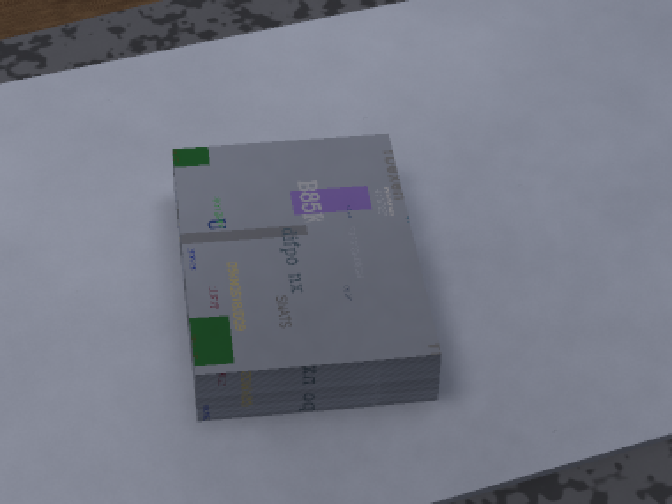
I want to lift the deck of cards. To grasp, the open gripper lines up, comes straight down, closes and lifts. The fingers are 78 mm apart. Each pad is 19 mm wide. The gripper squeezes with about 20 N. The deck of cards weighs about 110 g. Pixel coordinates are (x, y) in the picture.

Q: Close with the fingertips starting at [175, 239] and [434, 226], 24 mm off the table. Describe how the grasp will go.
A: The fingers miss it, and close on air.
